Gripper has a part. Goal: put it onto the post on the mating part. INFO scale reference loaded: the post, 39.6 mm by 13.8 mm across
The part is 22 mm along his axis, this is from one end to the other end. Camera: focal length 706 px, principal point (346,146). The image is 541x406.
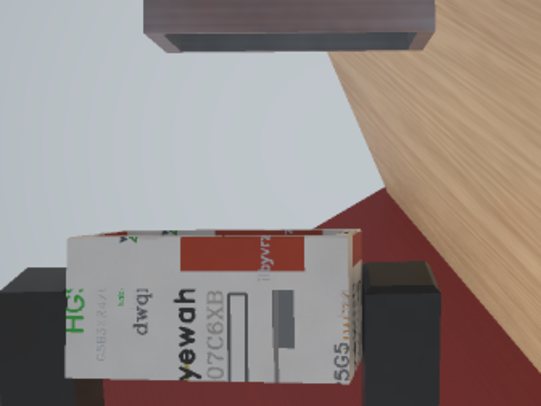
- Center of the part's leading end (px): (222,232)
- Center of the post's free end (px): (292,42)
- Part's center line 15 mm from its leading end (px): (222,322)
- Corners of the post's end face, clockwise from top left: (143,33), (435,30), (422,50), (166,52)
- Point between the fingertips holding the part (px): (222,275)
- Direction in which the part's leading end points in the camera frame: [-0.01, -1.00, 0.06]
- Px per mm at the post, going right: 6.9
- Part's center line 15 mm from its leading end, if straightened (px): (222,322)
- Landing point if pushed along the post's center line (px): (221,66)
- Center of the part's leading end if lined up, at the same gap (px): (294,239)

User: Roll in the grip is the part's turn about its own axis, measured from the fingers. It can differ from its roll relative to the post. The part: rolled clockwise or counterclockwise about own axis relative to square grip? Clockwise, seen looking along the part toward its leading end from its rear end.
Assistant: Counterclockwise

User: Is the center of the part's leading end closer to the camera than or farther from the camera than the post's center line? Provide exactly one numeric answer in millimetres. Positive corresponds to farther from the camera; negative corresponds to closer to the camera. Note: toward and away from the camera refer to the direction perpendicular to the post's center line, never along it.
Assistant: +20

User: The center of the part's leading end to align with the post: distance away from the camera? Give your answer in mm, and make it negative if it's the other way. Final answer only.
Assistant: -20

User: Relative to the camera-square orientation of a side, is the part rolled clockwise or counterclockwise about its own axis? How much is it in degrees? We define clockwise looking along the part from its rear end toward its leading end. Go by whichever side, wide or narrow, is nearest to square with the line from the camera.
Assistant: 17° counterclockwise

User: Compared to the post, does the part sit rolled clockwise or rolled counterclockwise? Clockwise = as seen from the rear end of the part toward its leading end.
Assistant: Counterclockwise
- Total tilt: 0°
